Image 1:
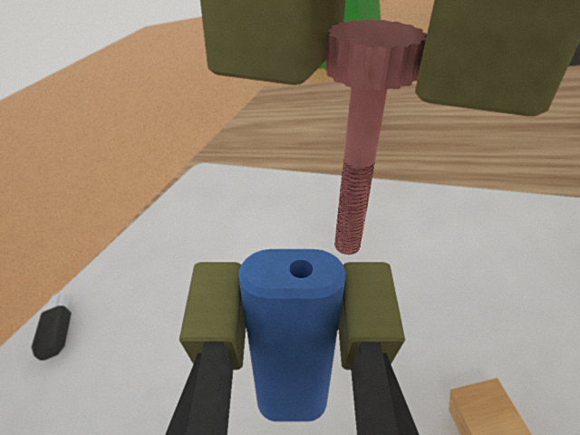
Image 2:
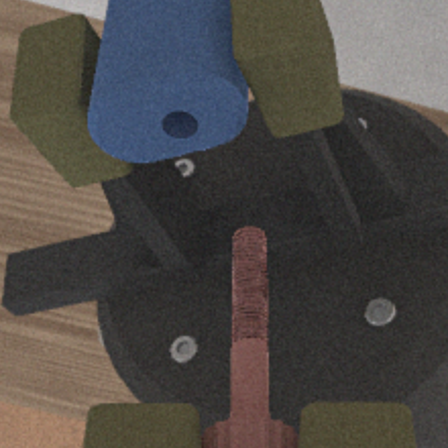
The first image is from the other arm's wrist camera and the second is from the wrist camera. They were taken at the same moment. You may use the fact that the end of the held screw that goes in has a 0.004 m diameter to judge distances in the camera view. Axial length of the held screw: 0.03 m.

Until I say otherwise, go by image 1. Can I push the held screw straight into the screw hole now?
No. Move the held screw 7 mm left and 7 mm farther from the camera. Then slide it straight in.
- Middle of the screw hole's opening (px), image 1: [301, 268]
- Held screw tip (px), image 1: [347, 245]
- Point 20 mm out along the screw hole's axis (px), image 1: [303, 183]
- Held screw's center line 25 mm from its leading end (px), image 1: [370, 81]
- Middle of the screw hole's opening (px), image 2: [180, 125]
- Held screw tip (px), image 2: [249, 237]
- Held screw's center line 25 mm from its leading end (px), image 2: [249, 429]
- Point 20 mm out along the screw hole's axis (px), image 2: [170, 250]
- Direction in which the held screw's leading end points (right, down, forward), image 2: [-0.02, -0.78, 0.62]
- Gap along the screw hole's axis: 14 mm
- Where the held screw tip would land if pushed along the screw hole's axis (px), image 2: [249, 154]
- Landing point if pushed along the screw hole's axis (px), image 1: [339, 301]

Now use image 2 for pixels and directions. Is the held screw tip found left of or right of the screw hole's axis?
Right
